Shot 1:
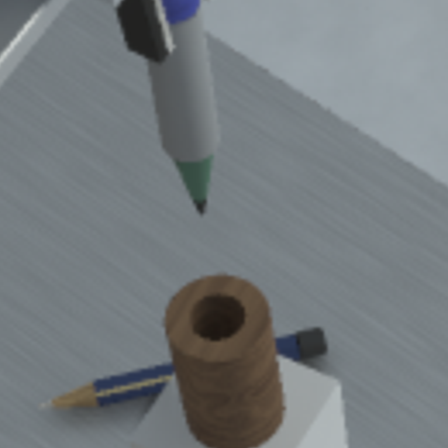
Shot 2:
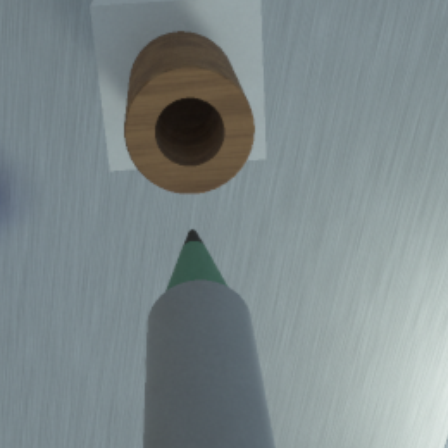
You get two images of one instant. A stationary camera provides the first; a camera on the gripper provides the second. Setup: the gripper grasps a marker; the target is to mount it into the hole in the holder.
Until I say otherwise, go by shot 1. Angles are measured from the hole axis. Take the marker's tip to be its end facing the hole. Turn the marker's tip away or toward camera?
toward

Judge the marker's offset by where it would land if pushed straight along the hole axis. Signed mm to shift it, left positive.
1.3 mm

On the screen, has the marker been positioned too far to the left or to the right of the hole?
It has been positioned too far to the right.

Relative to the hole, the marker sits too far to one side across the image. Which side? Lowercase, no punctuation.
right

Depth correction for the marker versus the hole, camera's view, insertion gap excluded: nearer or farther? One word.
farther
